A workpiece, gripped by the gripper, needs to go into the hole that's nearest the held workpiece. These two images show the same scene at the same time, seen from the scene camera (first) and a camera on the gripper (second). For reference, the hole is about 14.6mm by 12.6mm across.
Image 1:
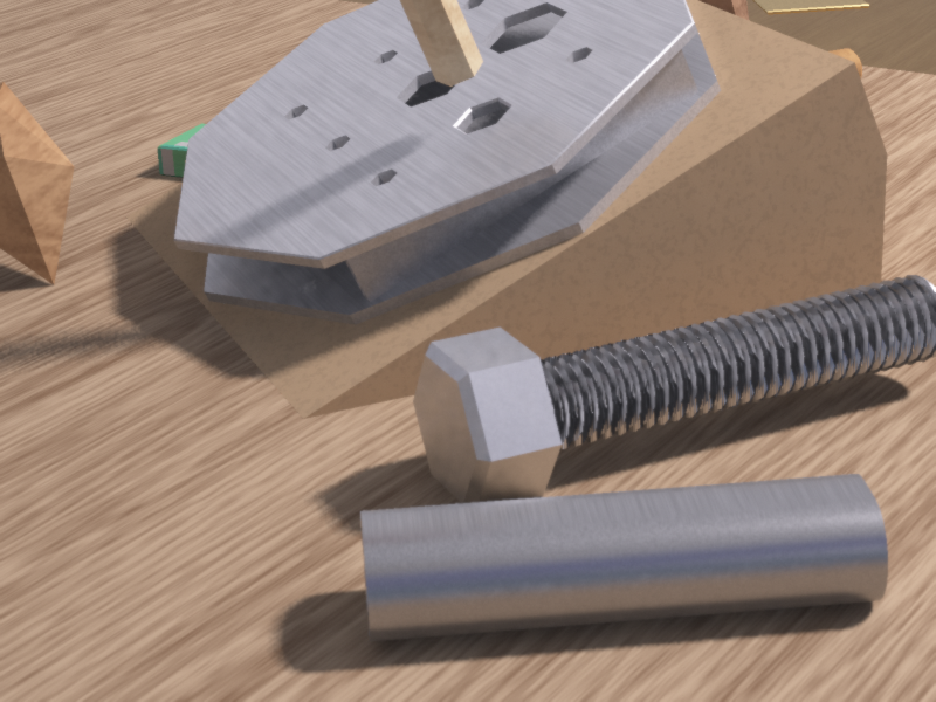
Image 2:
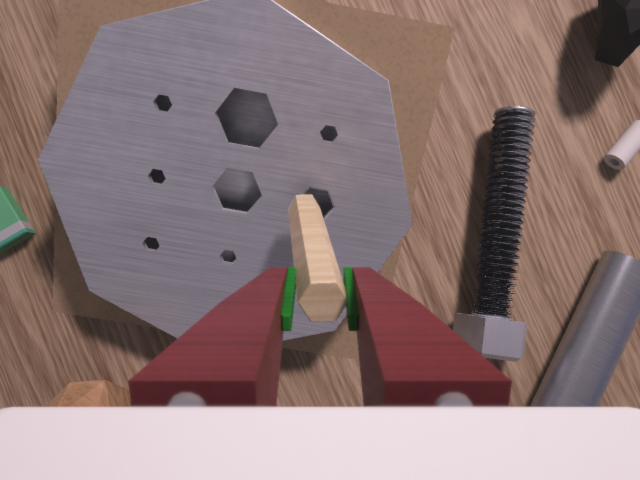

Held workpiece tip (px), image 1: (459, 71)
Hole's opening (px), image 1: (482, 115)
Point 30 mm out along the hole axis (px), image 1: (433, 11)
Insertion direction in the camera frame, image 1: [0.40, 0.77, 0.50]
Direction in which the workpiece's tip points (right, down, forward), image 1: [0.36, 0.73, 0.58]
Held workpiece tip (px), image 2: (303, 208)
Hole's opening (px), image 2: (315, 204)
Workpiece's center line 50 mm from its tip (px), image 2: (313, 255)
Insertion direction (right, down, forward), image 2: [0.00, -0.32, 0.95]
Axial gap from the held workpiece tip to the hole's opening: 11.0 mm
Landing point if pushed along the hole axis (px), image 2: (304, 200)
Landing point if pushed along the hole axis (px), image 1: (477, 109)

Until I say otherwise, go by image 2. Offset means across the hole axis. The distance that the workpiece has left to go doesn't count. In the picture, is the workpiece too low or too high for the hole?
It's too high in the picture.

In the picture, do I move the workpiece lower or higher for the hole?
Move it lower in the picture.

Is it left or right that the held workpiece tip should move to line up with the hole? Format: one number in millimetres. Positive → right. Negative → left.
4.5

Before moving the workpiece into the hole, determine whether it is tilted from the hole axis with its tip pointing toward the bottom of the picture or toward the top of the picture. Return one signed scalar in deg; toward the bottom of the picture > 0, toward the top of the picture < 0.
-1

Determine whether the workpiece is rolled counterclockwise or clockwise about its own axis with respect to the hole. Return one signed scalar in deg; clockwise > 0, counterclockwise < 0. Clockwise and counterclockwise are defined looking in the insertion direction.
-10

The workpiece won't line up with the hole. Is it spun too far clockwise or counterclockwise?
It's spun 10° too far counterclockwise.

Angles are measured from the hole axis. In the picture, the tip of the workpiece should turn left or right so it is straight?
right

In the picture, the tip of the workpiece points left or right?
left
